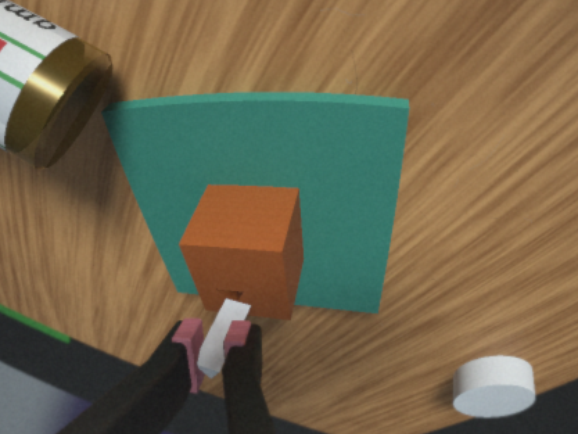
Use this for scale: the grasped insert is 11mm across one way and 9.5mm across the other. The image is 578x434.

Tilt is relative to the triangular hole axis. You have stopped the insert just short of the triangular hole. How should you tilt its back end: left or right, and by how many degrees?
Right, 9°

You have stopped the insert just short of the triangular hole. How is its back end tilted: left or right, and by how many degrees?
Left, 9°

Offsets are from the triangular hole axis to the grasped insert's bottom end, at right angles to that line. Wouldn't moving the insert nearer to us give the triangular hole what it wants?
Yes

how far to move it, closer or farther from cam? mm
closer, 4.4 mm
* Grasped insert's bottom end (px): [239, 306]
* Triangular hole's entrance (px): [231, 295]
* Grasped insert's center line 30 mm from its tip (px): [208, 369]
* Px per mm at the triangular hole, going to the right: 2.5
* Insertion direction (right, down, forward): [0.17, -0.82, 0.55]
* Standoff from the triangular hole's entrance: 1.0 mm
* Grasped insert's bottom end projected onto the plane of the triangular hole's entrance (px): [240, 304]
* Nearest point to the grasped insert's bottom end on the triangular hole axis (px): [230, 297]
